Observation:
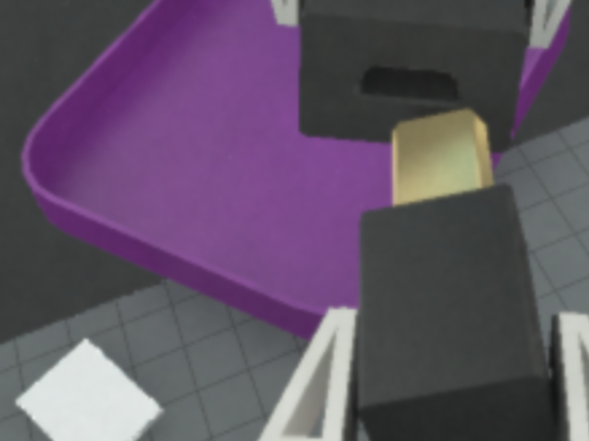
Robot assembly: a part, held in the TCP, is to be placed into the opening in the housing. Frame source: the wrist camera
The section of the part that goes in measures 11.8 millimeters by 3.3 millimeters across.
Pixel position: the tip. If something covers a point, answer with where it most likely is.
[436, 125]
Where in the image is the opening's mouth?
[409, 86]
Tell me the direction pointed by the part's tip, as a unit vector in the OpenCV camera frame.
[-0.04, -0.55, 0.83]
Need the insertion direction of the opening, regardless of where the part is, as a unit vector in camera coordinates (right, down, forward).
[0.04, -0.55, 0.83]
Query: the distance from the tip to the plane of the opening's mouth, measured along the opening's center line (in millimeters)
6 mm
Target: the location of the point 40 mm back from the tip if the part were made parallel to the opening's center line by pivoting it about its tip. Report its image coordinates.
[424, 401]
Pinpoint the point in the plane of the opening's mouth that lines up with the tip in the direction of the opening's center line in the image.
[437, 93]
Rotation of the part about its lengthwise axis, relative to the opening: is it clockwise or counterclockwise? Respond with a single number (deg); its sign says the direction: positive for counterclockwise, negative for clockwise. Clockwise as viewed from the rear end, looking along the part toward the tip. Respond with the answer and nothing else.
18
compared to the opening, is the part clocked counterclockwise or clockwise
counterclockwise
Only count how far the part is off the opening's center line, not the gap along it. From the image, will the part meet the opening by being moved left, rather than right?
Yes
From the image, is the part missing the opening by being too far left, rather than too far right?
No
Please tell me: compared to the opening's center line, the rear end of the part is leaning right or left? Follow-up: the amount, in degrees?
Right, 5 degrees
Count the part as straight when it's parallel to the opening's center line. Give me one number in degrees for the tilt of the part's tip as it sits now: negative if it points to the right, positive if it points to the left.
+5°
